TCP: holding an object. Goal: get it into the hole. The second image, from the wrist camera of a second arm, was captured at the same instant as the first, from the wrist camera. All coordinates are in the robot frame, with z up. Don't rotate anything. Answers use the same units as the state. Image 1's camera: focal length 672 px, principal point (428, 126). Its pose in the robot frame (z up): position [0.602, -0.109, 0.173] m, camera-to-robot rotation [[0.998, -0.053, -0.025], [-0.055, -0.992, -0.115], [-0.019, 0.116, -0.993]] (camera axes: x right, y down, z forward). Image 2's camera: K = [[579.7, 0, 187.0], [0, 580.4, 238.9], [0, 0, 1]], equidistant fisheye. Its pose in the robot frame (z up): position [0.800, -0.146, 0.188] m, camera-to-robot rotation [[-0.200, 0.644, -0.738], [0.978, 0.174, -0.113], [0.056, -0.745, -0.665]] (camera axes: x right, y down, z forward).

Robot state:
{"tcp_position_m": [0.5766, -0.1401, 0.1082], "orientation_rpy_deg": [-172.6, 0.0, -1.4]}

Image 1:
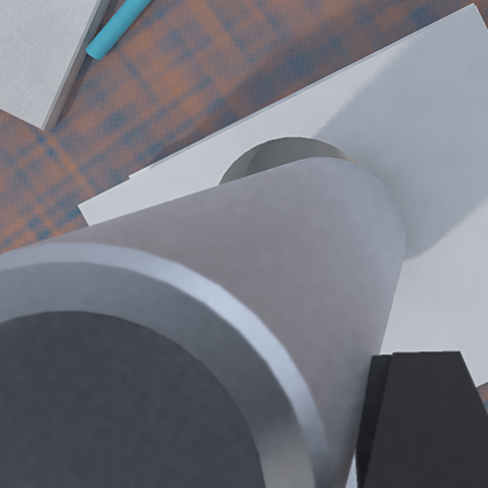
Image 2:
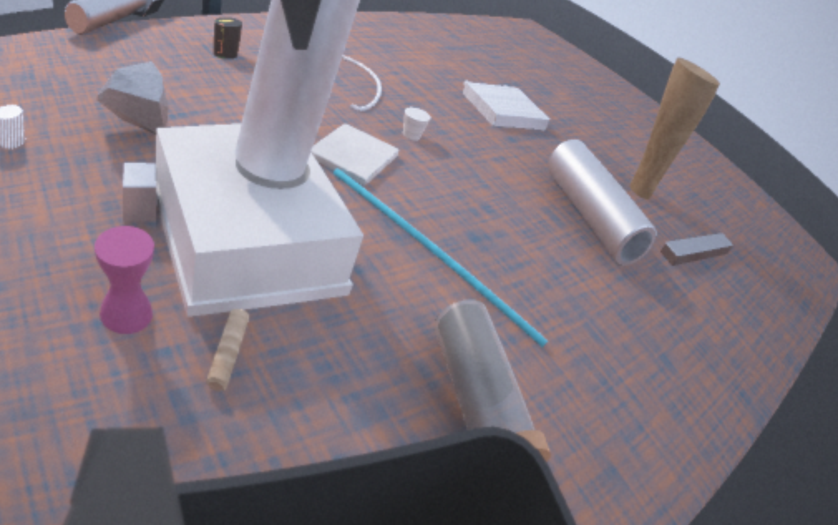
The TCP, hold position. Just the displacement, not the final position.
[0.0000, 0.0000, 0.0000]
